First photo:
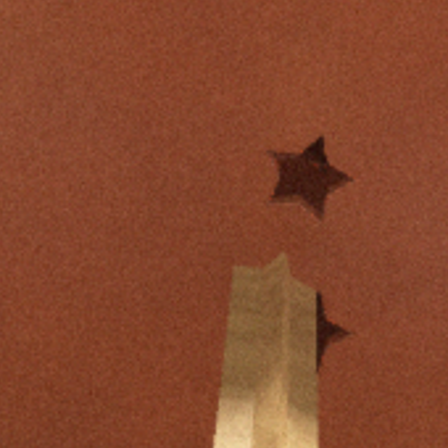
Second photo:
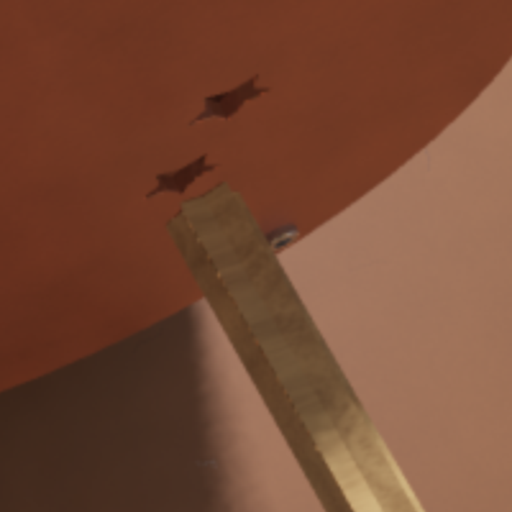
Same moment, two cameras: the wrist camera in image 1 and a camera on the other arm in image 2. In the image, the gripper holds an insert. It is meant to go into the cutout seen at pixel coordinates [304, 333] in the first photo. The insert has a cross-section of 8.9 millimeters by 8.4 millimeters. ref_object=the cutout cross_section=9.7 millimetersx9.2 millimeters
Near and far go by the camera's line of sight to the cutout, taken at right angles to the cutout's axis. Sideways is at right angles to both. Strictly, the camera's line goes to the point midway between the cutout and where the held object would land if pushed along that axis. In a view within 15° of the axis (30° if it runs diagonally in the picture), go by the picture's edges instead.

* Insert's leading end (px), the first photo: [270, 289]
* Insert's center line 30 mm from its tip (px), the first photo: [263, 429]
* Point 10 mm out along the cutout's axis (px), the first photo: [301, 375]
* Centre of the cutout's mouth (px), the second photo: [181, 178]
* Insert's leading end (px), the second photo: [200, 202]
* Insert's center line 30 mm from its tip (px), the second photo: [334, 436]
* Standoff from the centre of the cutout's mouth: 0.0064 m
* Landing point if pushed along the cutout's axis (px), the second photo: [175, 153]
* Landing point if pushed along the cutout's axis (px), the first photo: [274, 265]
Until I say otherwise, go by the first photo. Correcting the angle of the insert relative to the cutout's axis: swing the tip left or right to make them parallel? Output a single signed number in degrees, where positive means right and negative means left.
2
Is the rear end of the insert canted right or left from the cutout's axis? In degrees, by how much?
Right, 2°
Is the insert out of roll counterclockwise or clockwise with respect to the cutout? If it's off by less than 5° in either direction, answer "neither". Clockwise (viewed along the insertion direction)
neither
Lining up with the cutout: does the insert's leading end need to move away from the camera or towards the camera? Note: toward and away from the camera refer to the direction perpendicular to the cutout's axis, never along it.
Away
